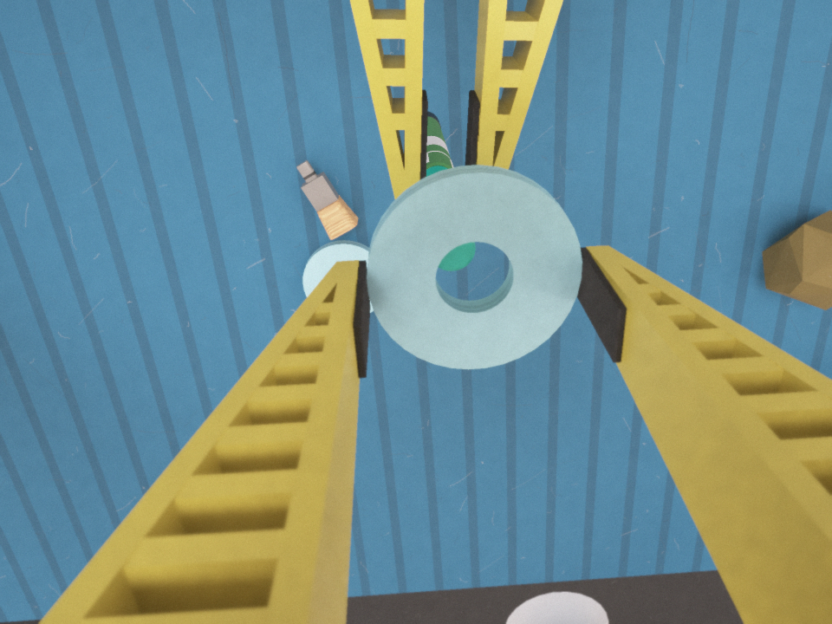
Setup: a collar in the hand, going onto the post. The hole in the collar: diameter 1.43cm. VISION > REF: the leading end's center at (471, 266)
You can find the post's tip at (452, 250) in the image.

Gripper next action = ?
Tilt the collar's tail end 3° towards the camera, pivoting on its leading end. Shift the collar 3 mm left and 4 mm towards the camera. Then slide it straight on.

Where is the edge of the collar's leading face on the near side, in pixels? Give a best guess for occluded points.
(447, 168)

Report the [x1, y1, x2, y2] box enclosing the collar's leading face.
[368, 165, 575, 354]

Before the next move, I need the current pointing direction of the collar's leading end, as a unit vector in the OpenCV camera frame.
[-0.03, -0.47, 0.88]

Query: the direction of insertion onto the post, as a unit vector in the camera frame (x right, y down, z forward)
[-0.03, -0.43, 0.90]

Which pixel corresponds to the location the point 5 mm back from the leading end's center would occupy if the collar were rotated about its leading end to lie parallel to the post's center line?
(474, 277)

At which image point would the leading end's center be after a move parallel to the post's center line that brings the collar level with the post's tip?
(471, 264)
